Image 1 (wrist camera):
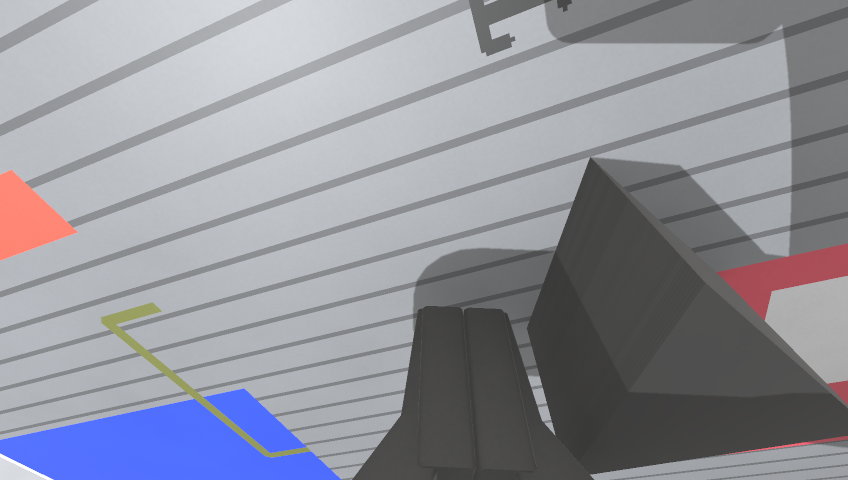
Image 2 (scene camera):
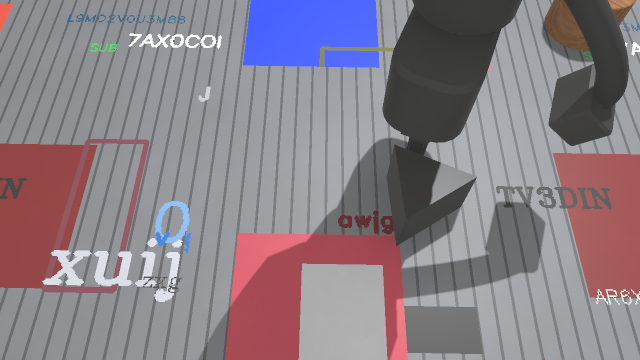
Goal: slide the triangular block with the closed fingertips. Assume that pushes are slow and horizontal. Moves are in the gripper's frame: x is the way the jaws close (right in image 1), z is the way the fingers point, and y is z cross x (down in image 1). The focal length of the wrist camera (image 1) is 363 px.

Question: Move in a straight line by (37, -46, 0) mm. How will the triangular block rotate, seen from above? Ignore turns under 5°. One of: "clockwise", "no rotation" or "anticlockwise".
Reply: clockwise

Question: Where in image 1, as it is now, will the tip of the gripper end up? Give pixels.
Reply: (697, 153)

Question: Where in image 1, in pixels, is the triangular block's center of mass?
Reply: (647, 322)
